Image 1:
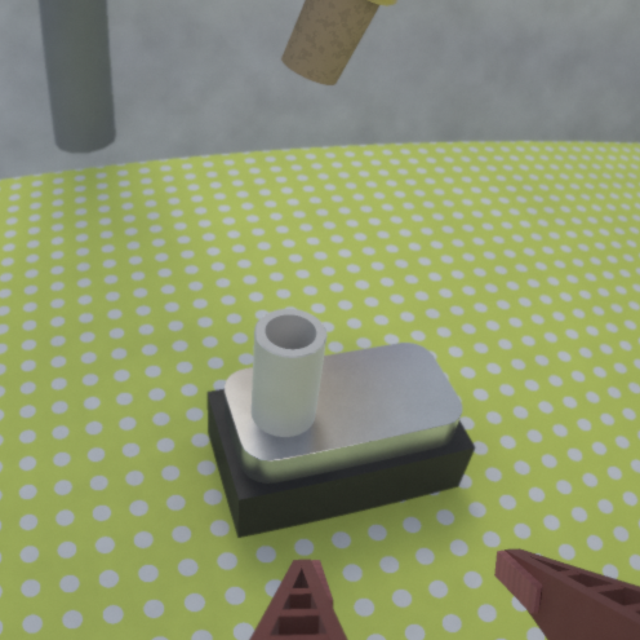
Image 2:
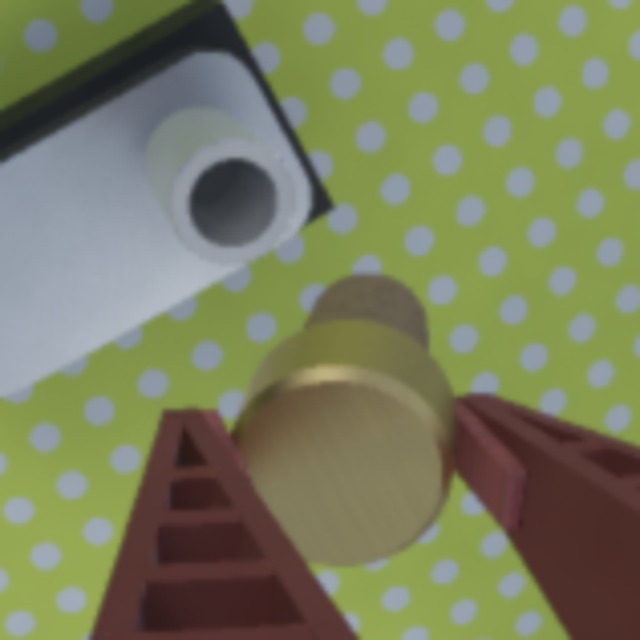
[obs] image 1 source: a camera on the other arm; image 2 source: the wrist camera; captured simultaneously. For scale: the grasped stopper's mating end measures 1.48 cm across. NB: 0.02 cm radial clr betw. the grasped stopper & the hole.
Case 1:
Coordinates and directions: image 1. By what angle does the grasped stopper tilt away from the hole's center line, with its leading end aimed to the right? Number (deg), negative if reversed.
-20

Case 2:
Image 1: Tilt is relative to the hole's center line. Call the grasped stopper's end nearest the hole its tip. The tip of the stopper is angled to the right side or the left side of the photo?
It is angled to the left side.

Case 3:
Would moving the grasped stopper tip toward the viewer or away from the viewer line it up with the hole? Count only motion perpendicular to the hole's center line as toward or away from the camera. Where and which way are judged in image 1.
Away

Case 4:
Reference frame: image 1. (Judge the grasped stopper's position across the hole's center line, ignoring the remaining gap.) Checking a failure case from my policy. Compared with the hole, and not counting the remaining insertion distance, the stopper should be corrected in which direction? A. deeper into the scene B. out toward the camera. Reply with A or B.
A

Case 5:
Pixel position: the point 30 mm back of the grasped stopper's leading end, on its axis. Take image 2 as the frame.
(342, 453)

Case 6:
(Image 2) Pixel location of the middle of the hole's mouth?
(233, 203)

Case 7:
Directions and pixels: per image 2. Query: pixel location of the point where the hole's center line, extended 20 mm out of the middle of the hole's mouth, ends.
(257, 231)

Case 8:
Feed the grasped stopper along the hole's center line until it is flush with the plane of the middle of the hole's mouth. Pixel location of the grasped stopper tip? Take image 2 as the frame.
(234, 181)

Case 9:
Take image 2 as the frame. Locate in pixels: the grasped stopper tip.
(368, 329)

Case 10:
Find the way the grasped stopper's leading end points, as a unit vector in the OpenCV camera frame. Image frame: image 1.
[-0.36, 0.67, 0.64]

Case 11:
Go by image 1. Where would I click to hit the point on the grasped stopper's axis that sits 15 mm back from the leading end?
(337, 12)

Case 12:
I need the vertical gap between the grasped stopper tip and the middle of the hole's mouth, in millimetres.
81.6 mm

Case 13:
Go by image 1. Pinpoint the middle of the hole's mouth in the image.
(290, 331)

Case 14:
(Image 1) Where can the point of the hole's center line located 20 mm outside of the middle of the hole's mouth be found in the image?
(295, 277)

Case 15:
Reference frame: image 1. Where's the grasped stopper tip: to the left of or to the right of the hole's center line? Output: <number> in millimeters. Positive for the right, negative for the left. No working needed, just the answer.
-0.7

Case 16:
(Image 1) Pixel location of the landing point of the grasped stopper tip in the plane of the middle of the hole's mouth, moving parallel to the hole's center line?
(287, 339)

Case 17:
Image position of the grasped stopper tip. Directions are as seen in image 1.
(309, 70)
